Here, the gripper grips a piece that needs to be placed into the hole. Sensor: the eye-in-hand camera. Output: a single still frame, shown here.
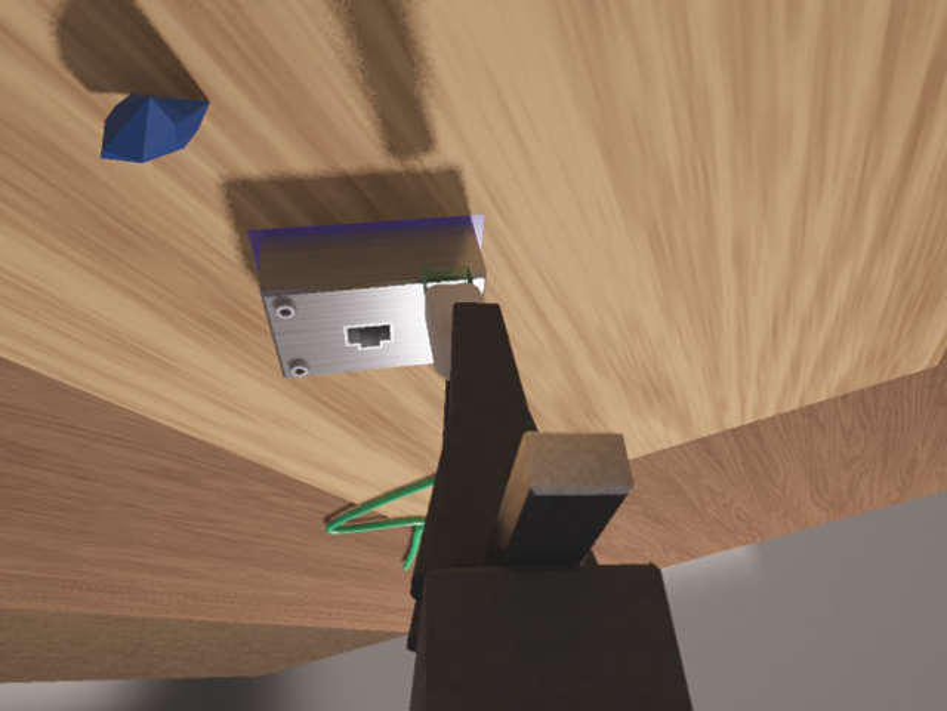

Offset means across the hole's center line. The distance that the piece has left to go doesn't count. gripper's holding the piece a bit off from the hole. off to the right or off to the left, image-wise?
to the right
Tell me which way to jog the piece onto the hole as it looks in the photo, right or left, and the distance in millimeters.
Left, 22.5 millimeters
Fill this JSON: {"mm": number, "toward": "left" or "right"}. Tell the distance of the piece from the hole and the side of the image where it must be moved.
{"mm": 22.5, "toward": "left"}
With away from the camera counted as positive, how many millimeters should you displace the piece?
19.6 mm
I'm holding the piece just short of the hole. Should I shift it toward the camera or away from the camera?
I should shift it away from the camera.
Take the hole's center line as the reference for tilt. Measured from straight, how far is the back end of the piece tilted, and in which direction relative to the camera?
18°, toward the camera
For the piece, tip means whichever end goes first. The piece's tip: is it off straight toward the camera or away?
Away, by 18°.
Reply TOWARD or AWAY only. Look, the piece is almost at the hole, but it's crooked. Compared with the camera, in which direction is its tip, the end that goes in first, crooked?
AWAY
